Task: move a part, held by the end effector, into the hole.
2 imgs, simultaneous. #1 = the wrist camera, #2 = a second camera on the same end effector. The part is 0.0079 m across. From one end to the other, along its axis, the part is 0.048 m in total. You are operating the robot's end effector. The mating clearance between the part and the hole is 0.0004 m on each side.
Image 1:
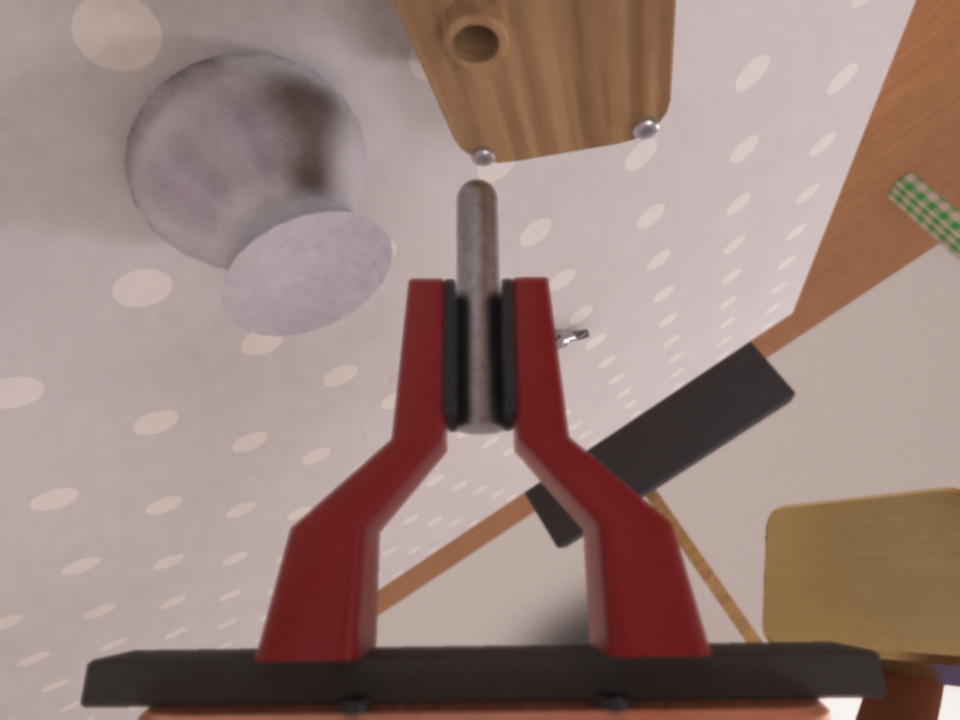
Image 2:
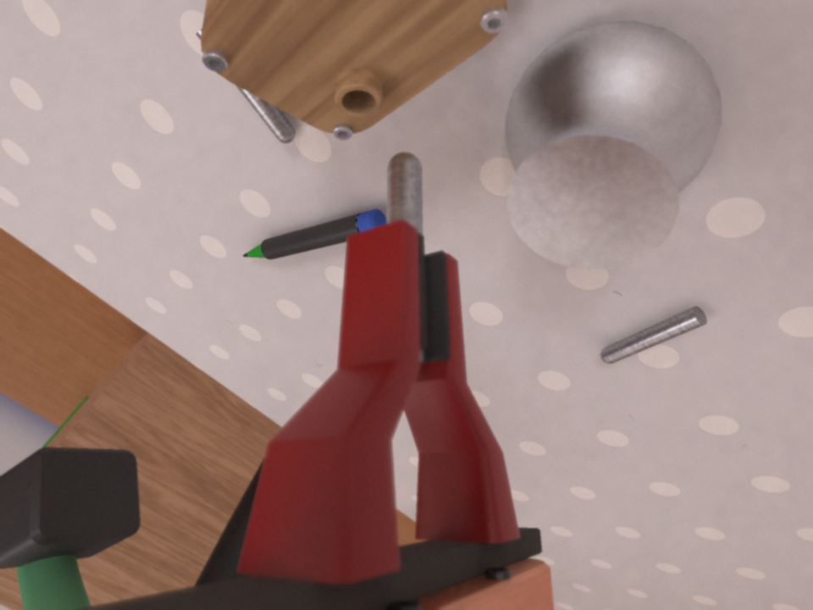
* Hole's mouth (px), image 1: (475, 44)
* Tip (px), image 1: (476, 183)
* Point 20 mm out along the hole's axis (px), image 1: (476, 134)
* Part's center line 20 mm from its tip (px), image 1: (478, 276)
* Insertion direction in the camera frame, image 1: [-0.01, -0.94, 0.34]
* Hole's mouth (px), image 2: (358, 102)
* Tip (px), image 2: (404, 155)
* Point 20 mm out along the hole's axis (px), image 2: (356, 170)
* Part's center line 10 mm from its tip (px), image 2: (404, 193)
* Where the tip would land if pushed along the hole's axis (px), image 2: (404, 82)
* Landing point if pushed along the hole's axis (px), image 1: (475, 98)

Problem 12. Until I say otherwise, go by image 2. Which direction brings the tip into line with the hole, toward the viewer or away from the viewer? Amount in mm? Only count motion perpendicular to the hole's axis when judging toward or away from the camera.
7.5 mm away

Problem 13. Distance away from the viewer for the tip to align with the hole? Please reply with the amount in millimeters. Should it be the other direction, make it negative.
7.5

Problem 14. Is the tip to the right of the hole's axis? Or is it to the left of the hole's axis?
Right
